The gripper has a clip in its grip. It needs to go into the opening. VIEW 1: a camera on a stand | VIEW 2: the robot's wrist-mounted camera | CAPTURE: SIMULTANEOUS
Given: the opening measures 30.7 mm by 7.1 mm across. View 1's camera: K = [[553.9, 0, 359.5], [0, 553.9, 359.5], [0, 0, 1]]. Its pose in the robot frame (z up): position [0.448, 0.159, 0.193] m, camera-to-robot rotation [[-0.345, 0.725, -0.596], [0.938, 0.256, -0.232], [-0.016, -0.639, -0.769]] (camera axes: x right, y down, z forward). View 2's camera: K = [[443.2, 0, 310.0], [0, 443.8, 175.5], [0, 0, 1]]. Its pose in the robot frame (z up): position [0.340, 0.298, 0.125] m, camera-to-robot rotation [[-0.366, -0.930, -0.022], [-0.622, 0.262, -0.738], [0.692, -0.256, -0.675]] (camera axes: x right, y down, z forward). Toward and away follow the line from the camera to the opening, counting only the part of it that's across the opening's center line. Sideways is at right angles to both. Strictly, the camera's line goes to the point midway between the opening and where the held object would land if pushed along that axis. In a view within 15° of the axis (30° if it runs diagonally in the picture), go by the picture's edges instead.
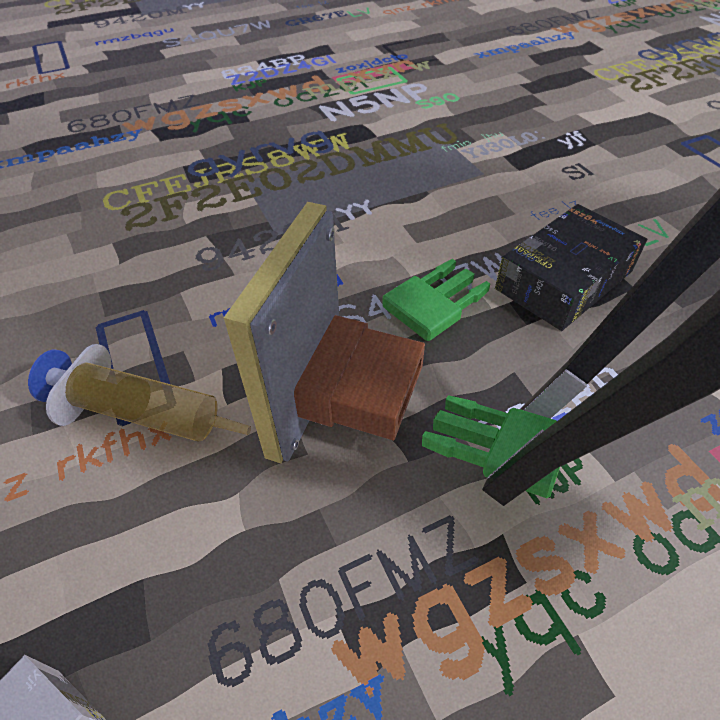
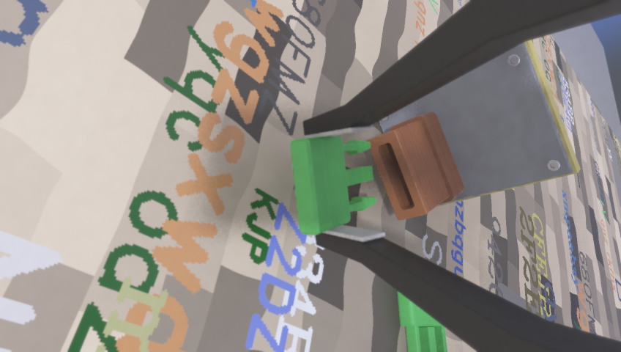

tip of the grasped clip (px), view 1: x=435, y=419
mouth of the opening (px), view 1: x=410, y=390
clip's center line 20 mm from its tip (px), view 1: x=486, y=436
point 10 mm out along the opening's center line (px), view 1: x=435, y=397
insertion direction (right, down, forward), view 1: [-0.94, -0.26, 0.23]
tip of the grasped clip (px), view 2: x=367, y=172
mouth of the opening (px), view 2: x=396, y=176
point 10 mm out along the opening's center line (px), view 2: x=384, y=182
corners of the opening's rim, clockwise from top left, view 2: x=377, y=146, x=390, y=141, x=415, y=207, x=401, y=210
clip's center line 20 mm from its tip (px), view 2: x=343, y=178
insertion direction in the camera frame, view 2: [0.62, -0.26, 0.74]
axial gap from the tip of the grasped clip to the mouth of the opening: 12.5 mm
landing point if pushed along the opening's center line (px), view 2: x=382, y=165
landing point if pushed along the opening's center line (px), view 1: x=404, y=410
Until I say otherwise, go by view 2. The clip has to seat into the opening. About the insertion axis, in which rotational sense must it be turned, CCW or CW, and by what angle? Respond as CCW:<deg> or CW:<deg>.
CCW:13
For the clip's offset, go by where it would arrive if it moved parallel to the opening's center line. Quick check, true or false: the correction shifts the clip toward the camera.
True
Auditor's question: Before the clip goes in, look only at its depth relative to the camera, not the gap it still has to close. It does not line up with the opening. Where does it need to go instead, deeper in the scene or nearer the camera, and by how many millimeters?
Nearer the camera, 3.8 mm
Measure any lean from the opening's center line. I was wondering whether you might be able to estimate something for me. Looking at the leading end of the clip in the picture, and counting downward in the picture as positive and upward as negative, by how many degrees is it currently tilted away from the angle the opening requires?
+6°
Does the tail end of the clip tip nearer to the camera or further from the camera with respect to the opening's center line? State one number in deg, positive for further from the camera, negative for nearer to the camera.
-8
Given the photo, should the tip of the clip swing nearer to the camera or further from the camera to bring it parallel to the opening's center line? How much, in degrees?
8° nearer
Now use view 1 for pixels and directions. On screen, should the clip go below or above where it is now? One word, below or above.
above
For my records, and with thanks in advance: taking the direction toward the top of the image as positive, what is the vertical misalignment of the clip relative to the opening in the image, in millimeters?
-8.1 mm
